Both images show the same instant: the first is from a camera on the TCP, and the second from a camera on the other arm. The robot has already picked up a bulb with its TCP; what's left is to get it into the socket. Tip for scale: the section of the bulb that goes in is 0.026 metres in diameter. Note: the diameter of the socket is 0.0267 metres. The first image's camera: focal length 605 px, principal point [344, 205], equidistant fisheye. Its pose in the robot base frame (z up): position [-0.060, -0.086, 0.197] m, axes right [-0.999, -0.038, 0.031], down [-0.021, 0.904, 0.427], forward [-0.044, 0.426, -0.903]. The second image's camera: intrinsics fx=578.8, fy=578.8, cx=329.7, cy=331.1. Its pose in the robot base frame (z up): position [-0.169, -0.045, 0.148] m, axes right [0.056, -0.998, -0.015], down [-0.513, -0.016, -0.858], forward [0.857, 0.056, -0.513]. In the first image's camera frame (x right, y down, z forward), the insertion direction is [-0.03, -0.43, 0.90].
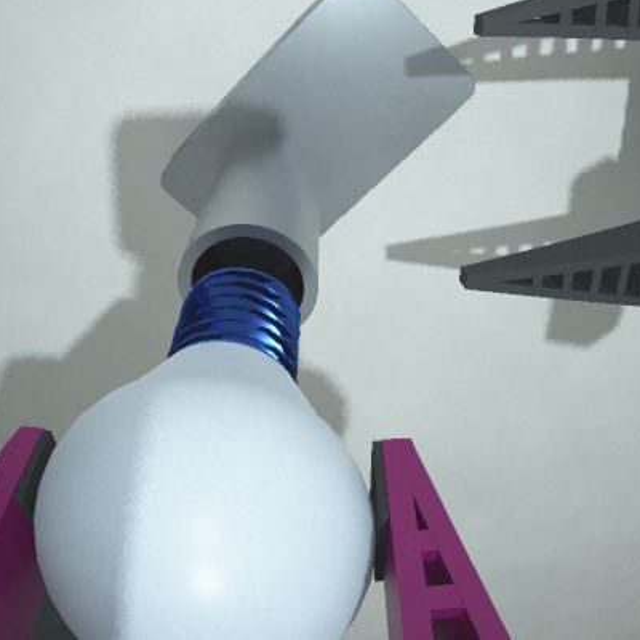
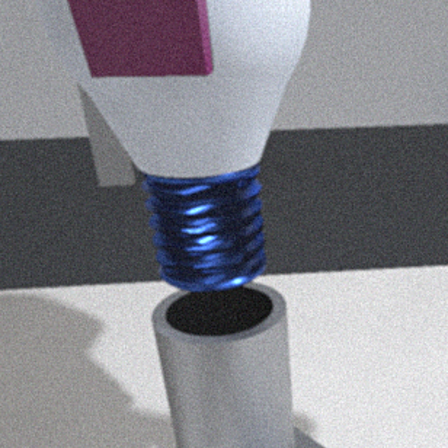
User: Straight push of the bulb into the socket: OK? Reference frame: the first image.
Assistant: Yes. It's lined up and straight, so guide it straight in.
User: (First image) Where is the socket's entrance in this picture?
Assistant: [247, 287]
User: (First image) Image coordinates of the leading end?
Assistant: [242, 314]
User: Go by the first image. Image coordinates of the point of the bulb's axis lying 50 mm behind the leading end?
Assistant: [210, 500]
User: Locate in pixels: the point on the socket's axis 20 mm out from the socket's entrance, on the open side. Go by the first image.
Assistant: [236, 340]
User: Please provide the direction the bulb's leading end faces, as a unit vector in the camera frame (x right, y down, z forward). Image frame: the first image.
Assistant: [-0.03, -0.43, 0.90]
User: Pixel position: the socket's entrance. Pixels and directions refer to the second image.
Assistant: [220, 308]
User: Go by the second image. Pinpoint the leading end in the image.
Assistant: [213, 269]
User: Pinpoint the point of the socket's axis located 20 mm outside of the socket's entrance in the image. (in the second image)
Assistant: [210, 232]
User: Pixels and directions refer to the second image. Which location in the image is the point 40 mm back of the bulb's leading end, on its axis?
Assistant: [190, 90]
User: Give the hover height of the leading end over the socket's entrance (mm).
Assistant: 11 mm
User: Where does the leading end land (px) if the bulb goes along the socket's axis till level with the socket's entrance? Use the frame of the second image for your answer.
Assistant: [218, 308]
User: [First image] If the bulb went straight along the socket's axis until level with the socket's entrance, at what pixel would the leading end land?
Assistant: [247, 288]
